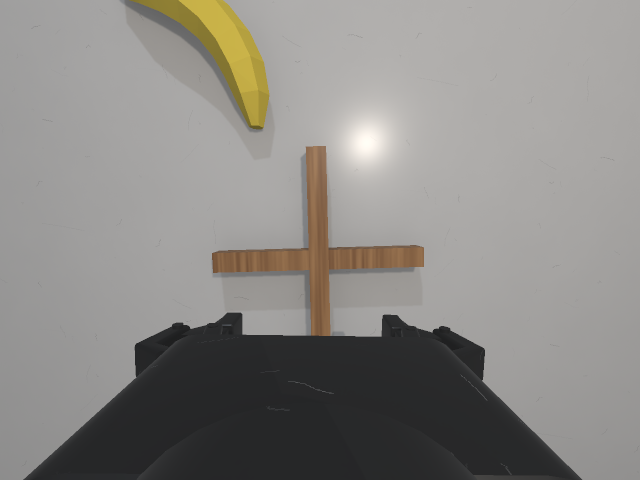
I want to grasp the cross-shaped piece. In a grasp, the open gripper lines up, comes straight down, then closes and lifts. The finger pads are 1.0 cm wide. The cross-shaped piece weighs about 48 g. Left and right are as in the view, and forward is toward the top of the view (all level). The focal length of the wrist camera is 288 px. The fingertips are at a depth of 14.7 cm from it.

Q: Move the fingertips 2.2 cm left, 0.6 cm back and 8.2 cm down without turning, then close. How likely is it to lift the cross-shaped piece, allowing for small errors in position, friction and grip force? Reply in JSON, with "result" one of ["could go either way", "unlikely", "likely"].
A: {"result": "could go either way"}

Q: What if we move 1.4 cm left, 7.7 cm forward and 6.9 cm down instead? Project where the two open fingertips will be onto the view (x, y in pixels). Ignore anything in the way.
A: (244, 185) and (342, 188)

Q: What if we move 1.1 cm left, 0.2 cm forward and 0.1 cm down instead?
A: (220, 320) and (359, 322)

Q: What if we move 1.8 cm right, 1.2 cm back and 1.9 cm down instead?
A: (283, 332) and (404, 334)
